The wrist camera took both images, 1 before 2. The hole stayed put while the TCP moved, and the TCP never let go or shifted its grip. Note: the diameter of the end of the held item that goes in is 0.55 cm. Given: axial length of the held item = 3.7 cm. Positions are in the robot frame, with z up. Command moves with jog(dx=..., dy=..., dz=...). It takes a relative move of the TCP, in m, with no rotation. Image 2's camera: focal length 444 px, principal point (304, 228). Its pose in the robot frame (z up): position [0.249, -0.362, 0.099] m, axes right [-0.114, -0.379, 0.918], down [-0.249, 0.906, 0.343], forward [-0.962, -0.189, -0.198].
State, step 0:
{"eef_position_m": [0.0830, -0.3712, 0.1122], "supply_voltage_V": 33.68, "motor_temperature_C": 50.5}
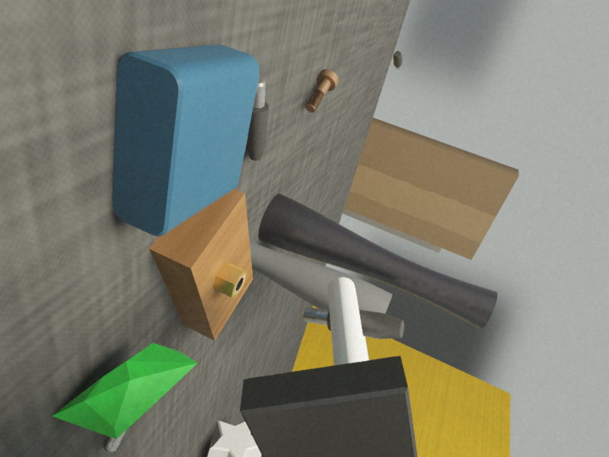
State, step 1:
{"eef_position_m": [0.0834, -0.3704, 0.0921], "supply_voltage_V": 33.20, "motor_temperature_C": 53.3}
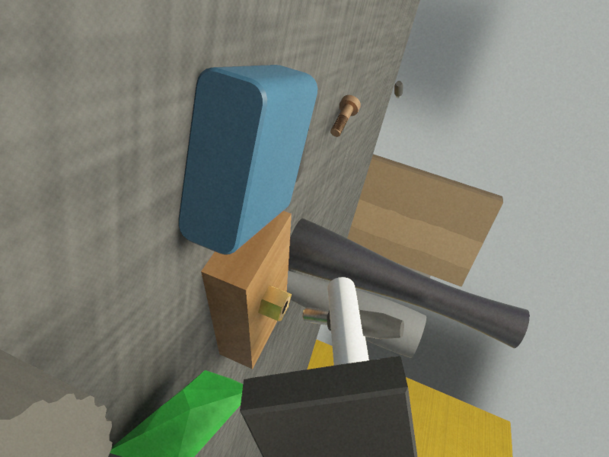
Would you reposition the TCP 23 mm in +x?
jog(dx=0.0230, dy=0.0000, dz=0.0000)
